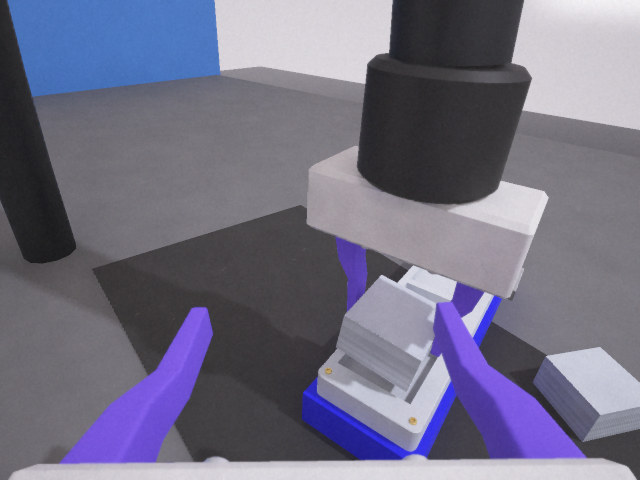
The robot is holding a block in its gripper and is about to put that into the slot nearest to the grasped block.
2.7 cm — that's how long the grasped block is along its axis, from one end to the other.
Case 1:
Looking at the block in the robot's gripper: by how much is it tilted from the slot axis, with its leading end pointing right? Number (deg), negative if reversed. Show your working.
Leading end at [387, 344]
20 mm back along its center line: [396, 321]
If it were straight, that would be at [392, 319]
The difference has a component of 4.3 px right
At about 1.81 px/mm, that's 4.3 / 1.81 = 2.4 mm
Its top leans asin(2.4 / 20) = 7° that way, so its leading end points left
=> -7

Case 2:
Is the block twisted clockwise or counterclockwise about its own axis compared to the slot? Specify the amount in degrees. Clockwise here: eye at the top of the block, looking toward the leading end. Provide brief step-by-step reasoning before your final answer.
Across its leading end, its midline runs from [354, 324] to [422, 365]
Matched to the slot, that would run from [355, 324] to [421, 365]
So it's rolled about 1° counterclockwise
=> 1 degree counterclockwise

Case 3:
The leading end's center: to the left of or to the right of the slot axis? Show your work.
Leading end at [387, 344], slot at [390, 357]
Gap along the axis ≈ 10.1 mm
Pushed straight in, it lands at [385, 356]
Its miss has a component of 5.6 px left
Scale that way ≈ 1.69 px/mm
Offset = 5.6 / 1.69 = 3.3 mm
=> left

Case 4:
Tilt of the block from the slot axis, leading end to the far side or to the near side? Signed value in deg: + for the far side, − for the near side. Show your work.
If it were straight, the block would be seen about 45° from end-on
It's seen about 43° from end-on
Its top leans 45 - 43 = 2° to the near side, so its leading end points to the far side
=> +2

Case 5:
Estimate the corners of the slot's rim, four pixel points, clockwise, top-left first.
[374, 319], [441, 351], [410, 404], [337, 362]

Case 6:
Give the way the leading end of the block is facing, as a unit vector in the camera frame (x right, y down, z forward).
[-0.15, 0.80, 0.58]

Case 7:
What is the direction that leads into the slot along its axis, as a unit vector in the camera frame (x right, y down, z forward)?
[-0.05, 0.86, 0.52]
